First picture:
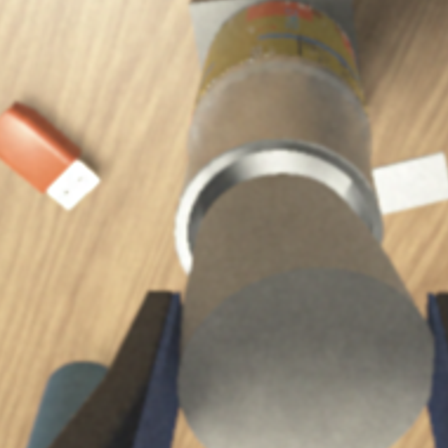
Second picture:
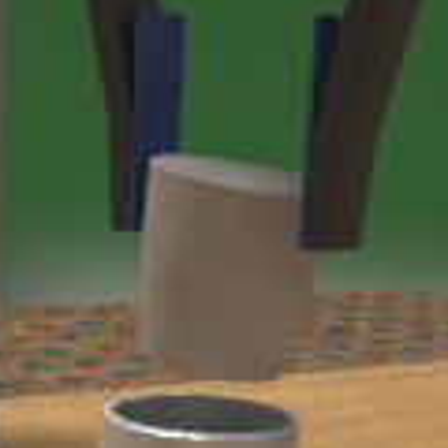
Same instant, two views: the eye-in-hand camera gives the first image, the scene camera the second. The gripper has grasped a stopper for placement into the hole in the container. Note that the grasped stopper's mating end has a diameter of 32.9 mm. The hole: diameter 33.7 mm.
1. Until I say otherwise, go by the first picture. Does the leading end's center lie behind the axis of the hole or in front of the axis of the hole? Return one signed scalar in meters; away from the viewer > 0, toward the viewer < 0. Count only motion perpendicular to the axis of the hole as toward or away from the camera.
-0.003
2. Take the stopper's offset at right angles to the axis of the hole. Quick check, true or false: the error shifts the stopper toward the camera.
True
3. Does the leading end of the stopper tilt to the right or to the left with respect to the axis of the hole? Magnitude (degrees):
left, 6.8 degrees
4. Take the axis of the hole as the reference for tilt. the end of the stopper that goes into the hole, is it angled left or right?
left
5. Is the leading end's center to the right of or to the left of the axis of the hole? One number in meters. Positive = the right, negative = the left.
0.000
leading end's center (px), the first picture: [278, 247]
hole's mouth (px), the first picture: [279, 236]
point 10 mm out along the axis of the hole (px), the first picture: [279, 265]
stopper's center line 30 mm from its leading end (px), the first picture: [303, 354]
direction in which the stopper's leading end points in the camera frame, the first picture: [-0.13, -0.41, 0.90]
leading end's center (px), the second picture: [212, 361]
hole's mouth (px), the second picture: [200, 413]
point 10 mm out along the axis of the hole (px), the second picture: [203, 362]
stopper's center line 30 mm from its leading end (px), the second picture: [238, 205]
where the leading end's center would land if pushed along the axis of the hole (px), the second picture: [209, 411]
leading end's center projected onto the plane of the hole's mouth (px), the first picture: [278, 220]
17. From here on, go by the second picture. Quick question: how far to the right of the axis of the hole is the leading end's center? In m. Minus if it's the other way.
0.002
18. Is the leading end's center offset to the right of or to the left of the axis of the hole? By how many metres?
right, 0.002 m
